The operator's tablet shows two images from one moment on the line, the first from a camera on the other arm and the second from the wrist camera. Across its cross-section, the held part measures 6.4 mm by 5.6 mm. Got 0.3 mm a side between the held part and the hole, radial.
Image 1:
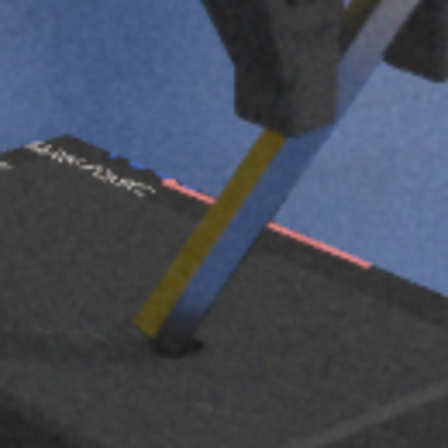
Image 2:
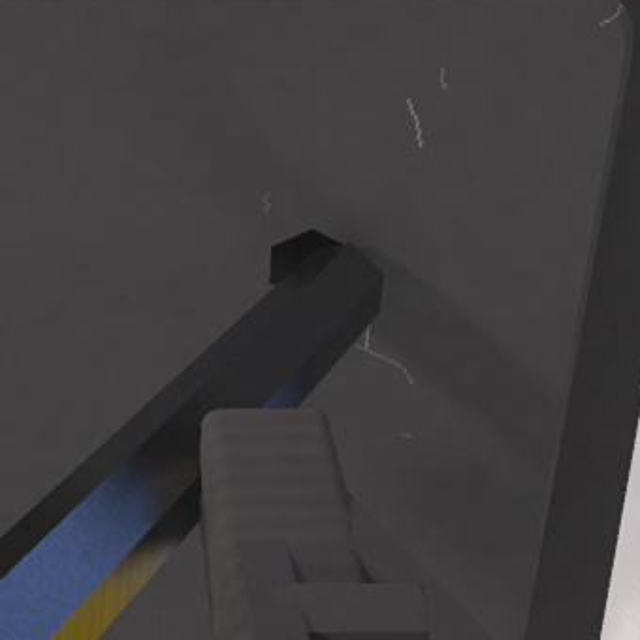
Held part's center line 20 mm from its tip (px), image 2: [231, 399]
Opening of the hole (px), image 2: [310, 265]
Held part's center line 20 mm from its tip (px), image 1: [265, 178]
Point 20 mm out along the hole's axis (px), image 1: [182, 166]
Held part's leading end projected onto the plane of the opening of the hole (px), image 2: [345, 265]
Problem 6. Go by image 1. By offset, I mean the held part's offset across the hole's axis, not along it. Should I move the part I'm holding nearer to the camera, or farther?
I should move it farther.
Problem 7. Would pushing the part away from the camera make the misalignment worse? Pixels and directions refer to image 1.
No
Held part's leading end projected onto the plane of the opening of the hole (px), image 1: [155, 352]
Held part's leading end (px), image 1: [156, 338]
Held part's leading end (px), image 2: [348, 279]
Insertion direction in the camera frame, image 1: [-0.03, 0.88, 0.47]
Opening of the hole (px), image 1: [173, 345]
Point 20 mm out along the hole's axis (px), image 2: [348, 479]
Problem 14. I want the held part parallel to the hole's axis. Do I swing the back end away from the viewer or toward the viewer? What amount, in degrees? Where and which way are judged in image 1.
12° toward
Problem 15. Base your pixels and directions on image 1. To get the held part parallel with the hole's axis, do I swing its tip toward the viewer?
No
